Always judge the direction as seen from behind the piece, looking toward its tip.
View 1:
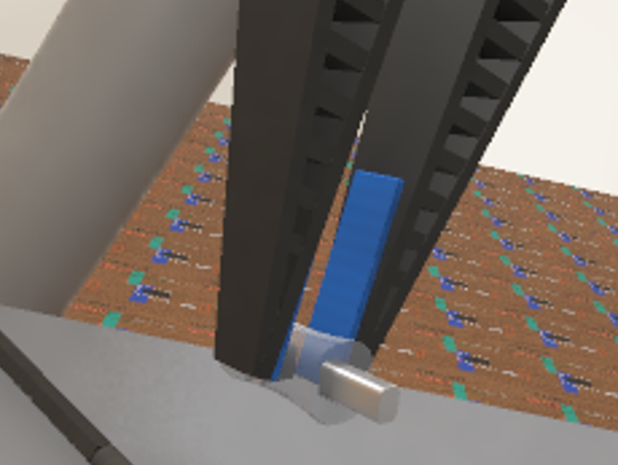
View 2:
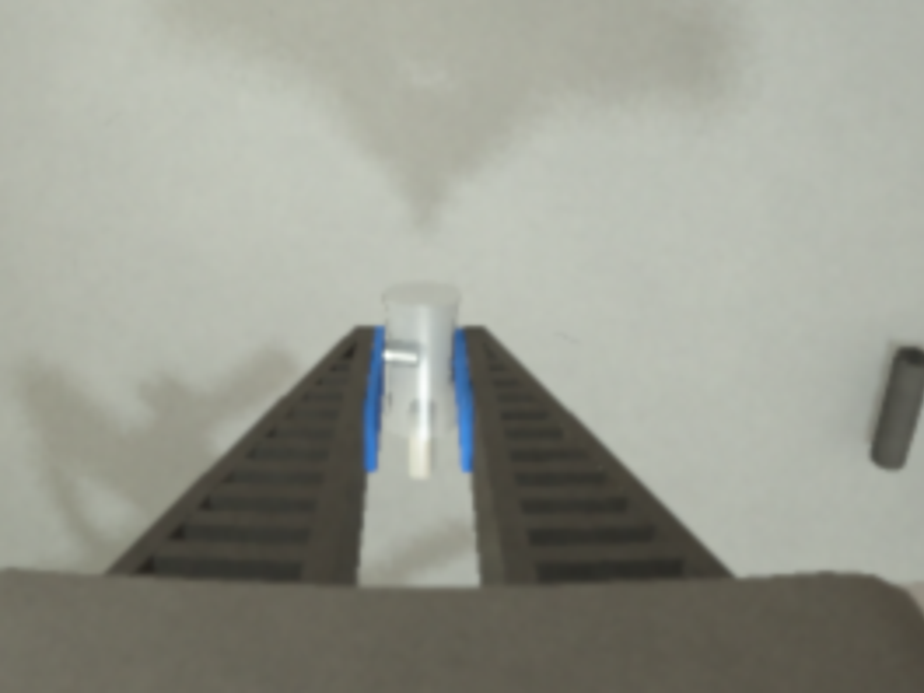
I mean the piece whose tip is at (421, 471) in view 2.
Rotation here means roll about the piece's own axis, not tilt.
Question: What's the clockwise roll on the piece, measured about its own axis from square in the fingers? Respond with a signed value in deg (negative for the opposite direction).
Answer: 17
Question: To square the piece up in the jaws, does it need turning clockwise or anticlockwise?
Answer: Anticlockwise
